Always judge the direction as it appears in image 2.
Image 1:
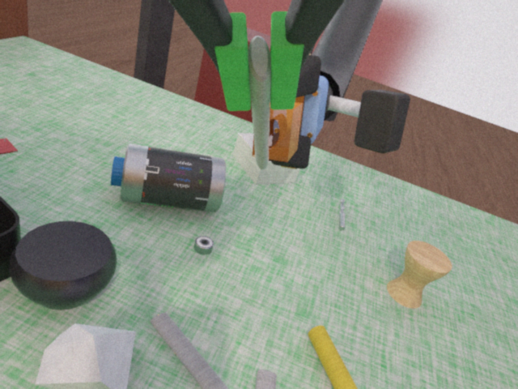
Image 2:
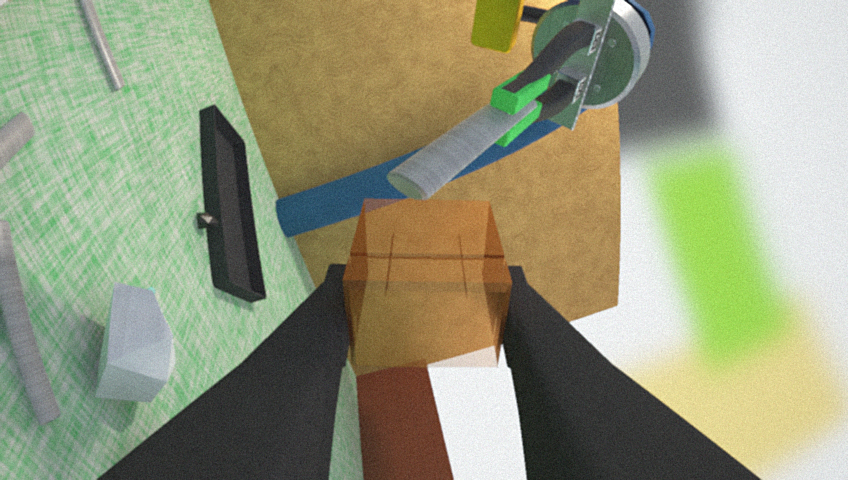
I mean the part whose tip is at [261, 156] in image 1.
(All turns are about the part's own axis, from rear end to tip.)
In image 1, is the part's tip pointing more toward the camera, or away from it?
Away
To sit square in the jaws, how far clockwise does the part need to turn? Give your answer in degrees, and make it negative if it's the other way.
-4
